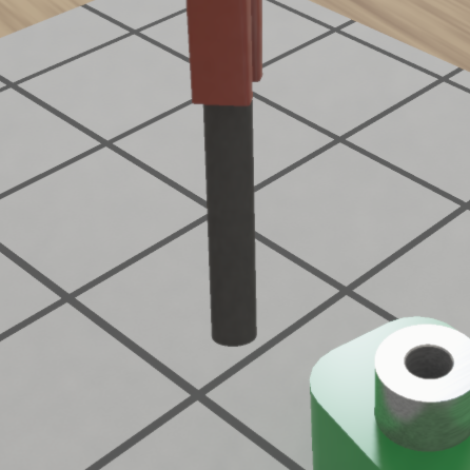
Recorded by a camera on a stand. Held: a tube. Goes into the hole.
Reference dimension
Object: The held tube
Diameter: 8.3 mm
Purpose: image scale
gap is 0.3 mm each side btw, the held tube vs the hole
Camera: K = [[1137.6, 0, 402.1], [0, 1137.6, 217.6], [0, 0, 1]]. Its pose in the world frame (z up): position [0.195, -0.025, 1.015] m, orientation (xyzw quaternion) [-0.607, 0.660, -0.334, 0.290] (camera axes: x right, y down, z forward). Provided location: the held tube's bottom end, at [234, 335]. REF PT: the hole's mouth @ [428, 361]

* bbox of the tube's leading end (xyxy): [211, 324, 256, 346]
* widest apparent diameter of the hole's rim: 47 px
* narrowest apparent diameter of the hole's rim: 33 px
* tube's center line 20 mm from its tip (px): [231, 237]
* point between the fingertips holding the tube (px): [228, 88]
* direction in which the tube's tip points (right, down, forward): [-0.03, 0.92, 0.40]
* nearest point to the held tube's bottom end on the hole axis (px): [430, 339]
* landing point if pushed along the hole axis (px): [236, 358]

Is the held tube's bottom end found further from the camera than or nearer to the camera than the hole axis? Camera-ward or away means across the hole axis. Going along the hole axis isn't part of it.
further

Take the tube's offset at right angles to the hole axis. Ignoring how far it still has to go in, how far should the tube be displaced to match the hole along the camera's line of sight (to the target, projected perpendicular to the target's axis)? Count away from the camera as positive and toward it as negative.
-2.3 mm

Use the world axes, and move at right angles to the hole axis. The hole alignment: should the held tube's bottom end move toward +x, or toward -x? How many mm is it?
3.5 mm -x

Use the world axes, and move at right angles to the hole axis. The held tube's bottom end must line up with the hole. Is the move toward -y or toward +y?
-y

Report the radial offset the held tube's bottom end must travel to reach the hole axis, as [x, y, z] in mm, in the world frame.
[-3.5, -36.2, 0.0]

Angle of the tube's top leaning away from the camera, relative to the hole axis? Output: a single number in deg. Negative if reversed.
14

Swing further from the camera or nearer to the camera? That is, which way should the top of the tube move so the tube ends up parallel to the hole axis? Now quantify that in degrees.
14° nearer

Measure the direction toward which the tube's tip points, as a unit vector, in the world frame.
[-0.24, 0.03, -0.97]

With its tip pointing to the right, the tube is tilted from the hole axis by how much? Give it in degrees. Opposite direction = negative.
-2

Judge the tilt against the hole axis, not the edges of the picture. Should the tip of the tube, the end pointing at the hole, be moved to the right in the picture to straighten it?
Yes

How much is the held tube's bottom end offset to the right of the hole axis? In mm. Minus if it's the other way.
-36.3
